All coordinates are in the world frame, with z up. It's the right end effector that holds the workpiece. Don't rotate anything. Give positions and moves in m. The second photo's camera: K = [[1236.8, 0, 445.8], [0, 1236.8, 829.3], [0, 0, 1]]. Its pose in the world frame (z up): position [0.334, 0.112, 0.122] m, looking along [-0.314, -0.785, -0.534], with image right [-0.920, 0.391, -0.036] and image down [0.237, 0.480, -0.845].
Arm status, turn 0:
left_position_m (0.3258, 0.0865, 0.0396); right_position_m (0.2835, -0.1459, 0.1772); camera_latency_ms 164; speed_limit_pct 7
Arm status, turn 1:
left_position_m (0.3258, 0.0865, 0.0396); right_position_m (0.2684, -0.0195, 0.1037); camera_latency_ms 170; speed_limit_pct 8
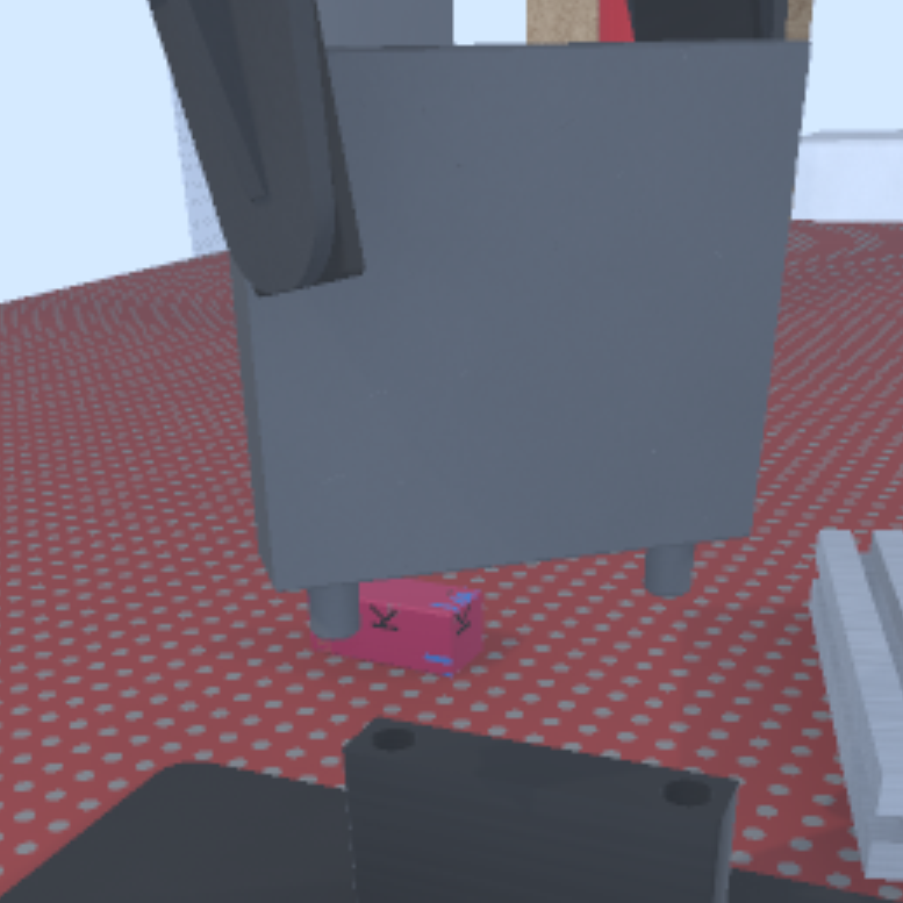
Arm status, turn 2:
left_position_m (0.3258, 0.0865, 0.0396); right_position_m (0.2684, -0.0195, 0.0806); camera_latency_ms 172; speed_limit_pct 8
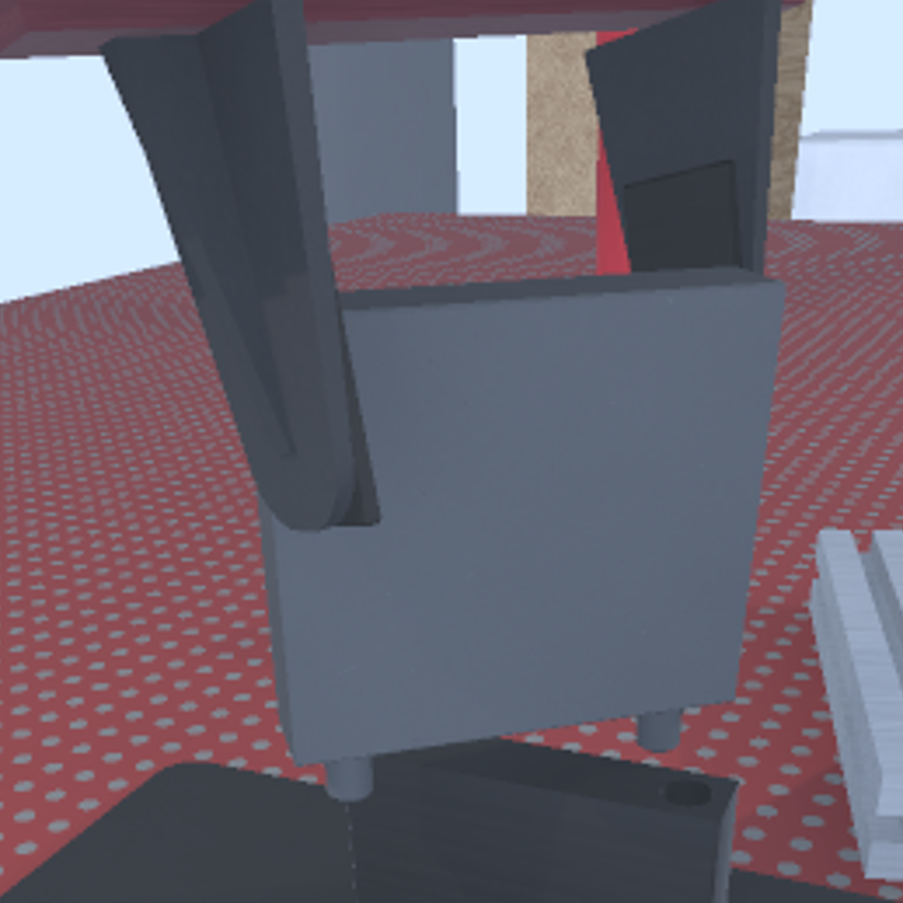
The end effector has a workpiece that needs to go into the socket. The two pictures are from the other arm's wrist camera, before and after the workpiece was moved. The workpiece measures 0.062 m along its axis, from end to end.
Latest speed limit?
8%
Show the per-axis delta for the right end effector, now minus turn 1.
(0.0000, 0.0000, -0.0231)
